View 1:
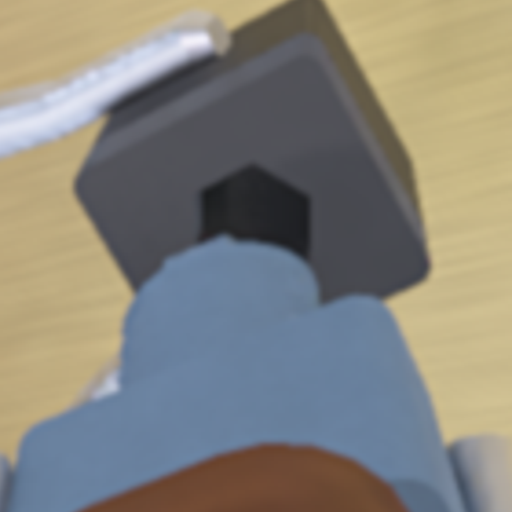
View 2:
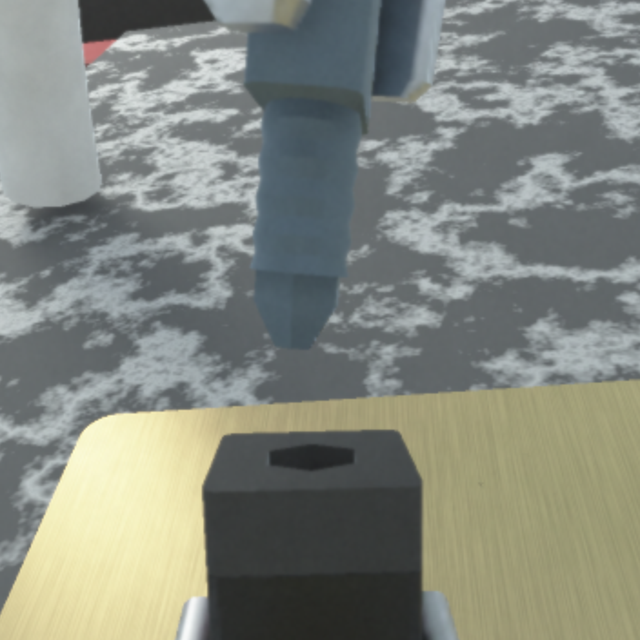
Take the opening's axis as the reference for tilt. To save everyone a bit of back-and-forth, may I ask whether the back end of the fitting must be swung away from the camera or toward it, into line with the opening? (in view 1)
Toward
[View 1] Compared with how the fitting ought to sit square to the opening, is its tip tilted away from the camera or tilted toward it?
Toward it
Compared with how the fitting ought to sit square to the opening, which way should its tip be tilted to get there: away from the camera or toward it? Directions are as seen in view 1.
Away from the camera
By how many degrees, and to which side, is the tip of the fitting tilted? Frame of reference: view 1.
6° to the left
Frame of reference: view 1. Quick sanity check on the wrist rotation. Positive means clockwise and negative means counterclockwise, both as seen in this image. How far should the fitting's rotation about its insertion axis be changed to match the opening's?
-6°
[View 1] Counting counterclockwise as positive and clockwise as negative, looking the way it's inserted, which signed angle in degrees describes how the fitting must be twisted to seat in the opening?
6°
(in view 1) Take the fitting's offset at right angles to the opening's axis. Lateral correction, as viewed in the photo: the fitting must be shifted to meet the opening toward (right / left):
Right
